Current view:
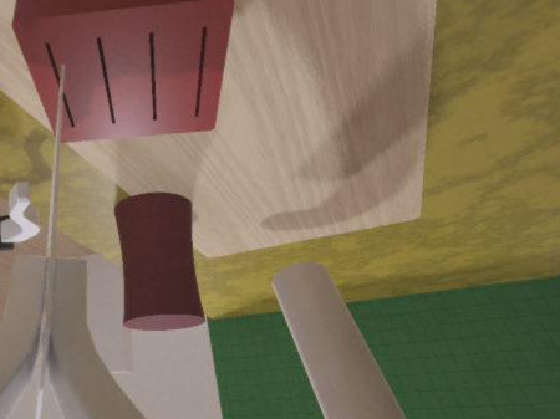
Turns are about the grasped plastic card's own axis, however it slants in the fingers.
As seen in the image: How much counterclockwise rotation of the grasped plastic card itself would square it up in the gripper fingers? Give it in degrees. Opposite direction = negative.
0
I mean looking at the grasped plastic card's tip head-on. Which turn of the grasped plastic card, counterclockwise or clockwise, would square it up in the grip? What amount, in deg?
0°
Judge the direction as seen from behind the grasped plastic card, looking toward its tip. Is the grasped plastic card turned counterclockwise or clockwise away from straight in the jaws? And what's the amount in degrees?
0°
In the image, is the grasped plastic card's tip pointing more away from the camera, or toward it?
away
